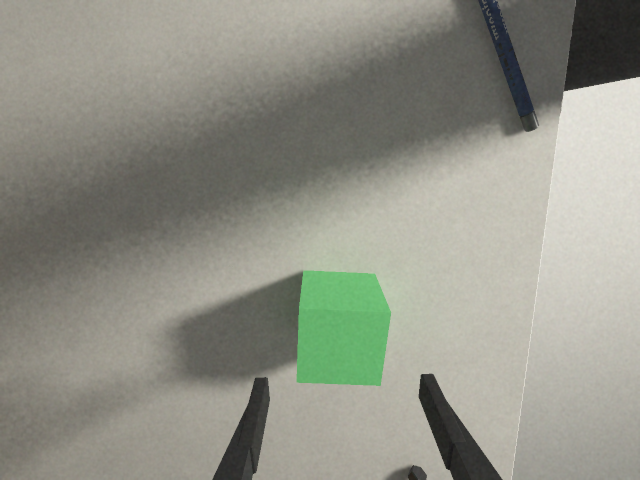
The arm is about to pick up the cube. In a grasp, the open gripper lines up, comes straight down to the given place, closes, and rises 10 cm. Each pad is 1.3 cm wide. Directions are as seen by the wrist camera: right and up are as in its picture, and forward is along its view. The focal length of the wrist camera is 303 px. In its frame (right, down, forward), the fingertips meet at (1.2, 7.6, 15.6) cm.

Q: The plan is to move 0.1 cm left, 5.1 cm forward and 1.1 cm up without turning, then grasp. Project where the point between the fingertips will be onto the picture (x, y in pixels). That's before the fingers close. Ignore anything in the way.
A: (336, 334)

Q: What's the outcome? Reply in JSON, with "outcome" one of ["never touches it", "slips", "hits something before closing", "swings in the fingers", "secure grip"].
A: {"outcome": "secure grip"}

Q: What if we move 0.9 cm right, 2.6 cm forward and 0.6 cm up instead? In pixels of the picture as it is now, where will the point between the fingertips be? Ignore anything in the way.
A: (356, 355)

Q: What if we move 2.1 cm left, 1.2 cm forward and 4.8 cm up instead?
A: (303, 290)
